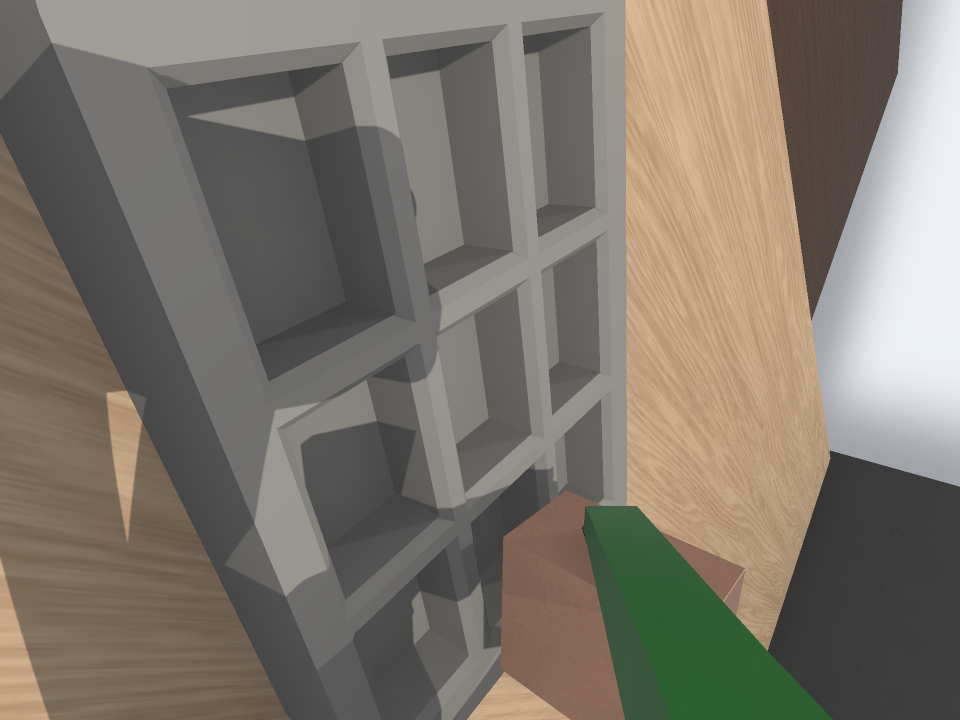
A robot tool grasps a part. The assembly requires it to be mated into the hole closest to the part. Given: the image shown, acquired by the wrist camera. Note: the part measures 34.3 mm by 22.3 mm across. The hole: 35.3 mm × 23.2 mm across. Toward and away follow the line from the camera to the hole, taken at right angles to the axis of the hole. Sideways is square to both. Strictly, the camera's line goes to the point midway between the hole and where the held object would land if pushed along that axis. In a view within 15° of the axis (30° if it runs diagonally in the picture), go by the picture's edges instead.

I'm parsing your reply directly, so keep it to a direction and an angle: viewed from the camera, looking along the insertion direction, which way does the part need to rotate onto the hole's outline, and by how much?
counterclockwise 11°
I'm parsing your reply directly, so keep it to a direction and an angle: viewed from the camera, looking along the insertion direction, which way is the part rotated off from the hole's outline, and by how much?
clockwise 11°
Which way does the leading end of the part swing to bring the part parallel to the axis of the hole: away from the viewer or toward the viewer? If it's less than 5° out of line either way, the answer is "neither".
neither
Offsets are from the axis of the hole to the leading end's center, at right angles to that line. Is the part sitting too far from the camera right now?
No
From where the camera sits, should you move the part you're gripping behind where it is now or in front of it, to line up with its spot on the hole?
Behind
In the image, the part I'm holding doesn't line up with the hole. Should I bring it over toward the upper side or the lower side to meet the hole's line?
upper
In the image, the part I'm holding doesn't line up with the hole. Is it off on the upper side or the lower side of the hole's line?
lower
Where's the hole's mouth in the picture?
[518, 550]
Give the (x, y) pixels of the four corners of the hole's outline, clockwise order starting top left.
[477, 525], [541, 463], [551, 570], [496, 635]
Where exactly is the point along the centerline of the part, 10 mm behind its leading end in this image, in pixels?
[572, 600]
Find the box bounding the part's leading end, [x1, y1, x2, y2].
[500, 490, 566, 668]
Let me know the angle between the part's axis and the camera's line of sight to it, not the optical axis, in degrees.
64
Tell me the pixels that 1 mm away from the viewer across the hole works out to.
2.0
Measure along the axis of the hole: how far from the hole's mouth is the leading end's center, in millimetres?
8 mm
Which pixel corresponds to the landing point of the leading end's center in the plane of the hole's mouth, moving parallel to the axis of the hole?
[506, 563]
